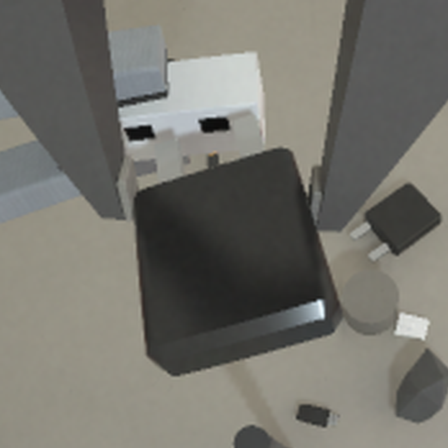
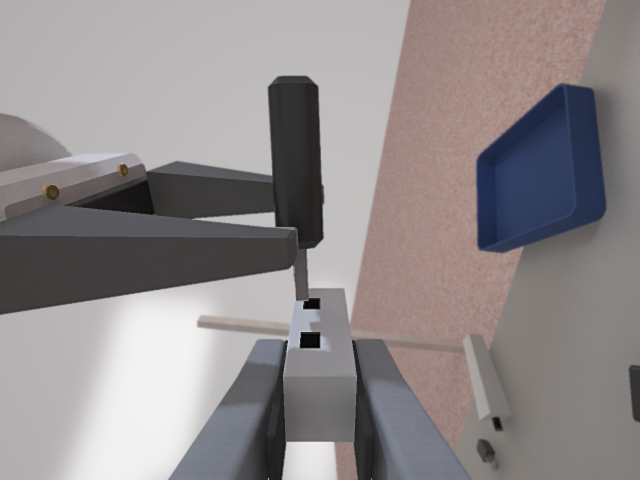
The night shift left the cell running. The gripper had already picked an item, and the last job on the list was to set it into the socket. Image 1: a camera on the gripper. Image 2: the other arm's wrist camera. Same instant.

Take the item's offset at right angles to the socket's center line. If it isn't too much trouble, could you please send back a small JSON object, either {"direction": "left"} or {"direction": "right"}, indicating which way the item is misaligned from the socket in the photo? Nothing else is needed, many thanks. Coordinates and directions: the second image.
{"direction": "left"}

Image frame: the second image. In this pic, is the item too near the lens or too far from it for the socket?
Too far

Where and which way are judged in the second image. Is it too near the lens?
No

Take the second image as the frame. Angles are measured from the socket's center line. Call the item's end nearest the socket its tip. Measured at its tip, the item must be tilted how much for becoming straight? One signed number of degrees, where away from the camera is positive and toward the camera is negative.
+10°

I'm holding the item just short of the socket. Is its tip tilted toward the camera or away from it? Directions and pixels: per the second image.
Toward the camera.

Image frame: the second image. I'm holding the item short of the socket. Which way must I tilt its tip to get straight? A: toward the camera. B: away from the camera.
B

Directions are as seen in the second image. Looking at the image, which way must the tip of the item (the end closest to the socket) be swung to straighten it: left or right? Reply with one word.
left

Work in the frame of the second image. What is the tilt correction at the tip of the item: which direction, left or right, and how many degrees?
Left, 2°
